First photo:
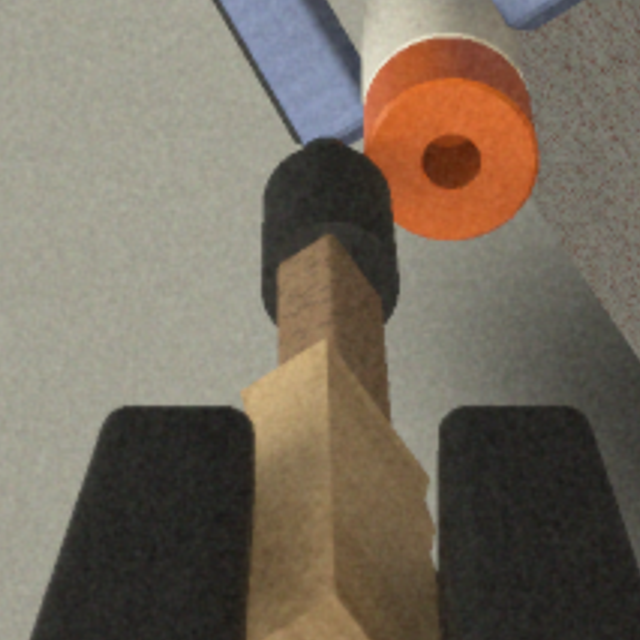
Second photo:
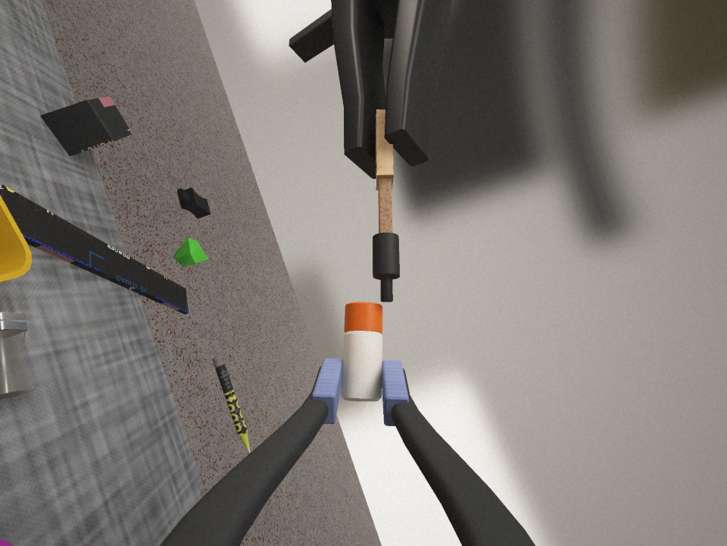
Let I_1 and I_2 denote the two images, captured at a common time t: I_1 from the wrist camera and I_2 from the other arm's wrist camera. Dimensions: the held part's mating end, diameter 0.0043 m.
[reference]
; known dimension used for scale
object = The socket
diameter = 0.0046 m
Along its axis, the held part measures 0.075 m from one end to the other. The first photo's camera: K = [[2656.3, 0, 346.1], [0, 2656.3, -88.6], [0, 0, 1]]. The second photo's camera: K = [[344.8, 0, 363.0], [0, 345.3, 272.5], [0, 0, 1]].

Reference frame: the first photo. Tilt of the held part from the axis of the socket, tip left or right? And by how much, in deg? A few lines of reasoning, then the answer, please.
Tip at [325, 161]
50 mm back along its center line: [336, 465]
If it were straight, that would be at [319, 482]
The difference has a component of 18.5 px right
At about 16.66 px/mm, that's 18.5 / 16.66 = 1.1 mm
Its back end leans asin(1.1 / 50) = 1° that way, so its tip points left
So: 1° left

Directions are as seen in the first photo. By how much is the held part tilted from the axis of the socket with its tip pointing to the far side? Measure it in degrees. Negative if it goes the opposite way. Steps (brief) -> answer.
Tip at [325, 161]
50 mm back along its center line: [336, 465]
If it were straight, that would be at [319, 482]
The difference has a component of 16.5 px to the near side
At about 14.87 px/mm, that's 16.5 / 14.87 = 1.1 mm
Its back end leans asin(1.1 / 50) = 1° that way, so its tip points to the far side
So: 1

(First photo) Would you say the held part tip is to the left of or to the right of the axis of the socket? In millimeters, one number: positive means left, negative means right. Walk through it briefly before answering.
Tip at [325, 161], socket at [451, 162]
Gap along the axis ≈ 0.6 mm
Pushed straight in, it lands at [325, 158]
Its miss has a component of 125.9 px left
Scale that way ≈ 12.78 px/mm
Offset = 125.9 / 12.78 = 9.9 mm
So: 9.9

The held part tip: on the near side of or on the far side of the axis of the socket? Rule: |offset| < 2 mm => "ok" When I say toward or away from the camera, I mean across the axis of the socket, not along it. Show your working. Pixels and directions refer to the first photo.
The first photo: tip at [325, 161], socket at [451, 162]
The second photo: tip at [386, 301], socket at [364, 305]
Let g be the gap along the axis, d the offset away from the first photo's camera, and s the offset to the right in the first photo
s ≈ -9.9 mm
In the first photo it looks -1.0 mm out along the axis: 0.39 g + 0.92 d + 0.06 s = -1.0
In the second photo it looks 1.7 mm out along the axis: 0.98 g - 0.15 d - 0.1 s = 1.7
Solving: g = 0.6 mm, d = -0.7 mm
So: ok
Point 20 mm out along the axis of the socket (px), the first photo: [462, 271]
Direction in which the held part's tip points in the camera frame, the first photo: [-0.02, -0.27, 0.96]
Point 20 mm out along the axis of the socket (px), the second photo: [365, 253]
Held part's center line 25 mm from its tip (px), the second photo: [385, 234]
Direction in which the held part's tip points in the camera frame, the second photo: [0.00, 0.96, -0.27]
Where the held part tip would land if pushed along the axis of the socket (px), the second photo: [386, 302]

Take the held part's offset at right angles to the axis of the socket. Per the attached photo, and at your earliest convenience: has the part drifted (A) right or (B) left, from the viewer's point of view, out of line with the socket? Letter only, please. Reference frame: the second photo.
A
